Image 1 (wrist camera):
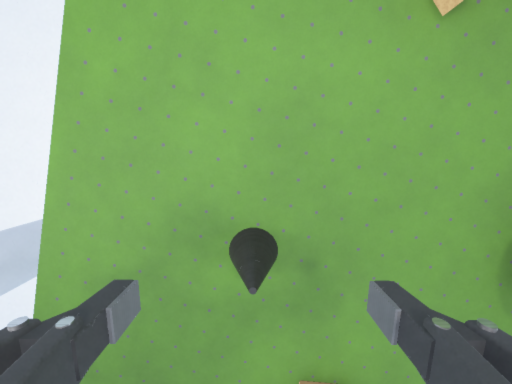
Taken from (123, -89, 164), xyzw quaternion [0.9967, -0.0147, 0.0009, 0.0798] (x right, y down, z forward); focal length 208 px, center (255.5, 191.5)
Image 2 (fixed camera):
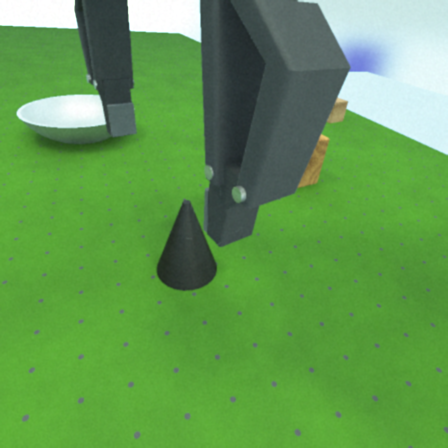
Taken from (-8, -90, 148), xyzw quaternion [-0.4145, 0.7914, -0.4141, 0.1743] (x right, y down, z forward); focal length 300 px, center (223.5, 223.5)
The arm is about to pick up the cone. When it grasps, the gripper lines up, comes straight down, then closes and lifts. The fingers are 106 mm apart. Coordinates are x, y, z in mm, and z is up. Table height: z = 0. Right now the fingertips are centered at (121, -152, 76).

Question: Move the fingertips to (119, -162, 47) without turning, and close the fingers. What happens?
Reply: It's held firmly, and lifts cleanly.

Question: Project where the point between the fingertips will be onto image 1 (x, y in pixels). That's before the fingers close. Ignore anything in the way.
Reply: (252, 279)
